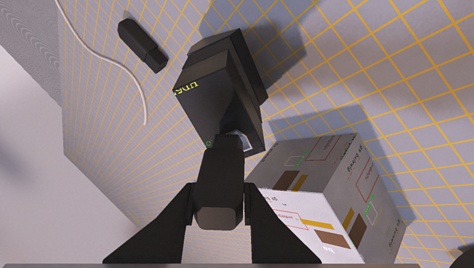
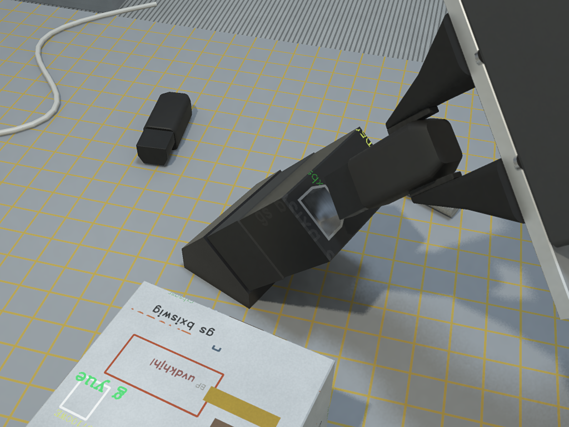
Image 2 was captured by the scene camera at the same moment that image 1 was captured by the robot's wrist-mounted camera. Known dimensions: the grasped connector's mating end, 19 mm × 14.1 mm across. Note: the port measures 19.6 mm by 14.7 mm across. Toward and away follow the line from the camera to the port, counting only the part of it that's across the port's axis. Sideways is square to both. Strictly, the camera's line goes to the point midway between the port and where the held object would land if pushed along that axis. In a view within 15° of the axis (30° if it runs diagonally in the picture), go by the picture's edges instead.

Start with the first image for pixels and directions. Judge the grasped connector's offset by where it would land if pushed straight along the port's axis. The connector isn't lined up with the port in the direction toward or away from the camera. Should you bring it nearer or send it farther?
Farther

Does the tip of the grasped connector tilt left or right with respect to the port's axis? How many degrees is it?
Right, 2 degrees

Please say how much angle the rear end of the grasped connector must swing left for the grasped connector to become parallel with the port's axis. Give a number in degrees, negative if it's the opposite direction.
-2

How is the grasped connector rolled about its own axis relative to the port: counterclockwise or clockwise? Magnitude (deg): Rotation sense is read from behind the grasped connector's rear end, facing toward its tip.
Clockwise, 24 degrees

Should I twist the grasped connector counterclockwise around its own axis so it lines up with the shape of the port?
Yes

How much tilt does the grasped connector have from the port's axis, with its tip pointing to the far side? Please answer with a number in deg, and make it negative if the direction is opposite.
1

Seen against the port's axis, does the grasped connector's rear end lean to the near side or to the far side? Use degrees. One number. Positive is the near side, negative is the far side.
1
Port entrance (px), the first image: (231, 144)
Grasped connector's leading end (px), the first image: (226, 144)
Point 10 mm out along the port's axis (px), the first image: (231, 153)
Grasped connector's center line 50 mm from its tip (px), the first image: (218, 203)
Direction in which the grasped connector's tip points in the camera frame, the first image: [0.04, -0.49, 0.87]
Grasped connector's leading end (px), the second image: (343, 195)
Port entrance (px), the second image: (324, 209)
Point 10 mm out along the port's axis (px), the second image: (338, 202)
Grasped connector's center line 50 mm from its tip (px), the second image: (426, 150)
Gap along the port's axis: 8.5 mm
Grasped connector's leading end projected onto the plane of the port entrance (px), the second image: (332, 201)
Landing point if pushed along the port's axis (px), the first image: (227, 136)
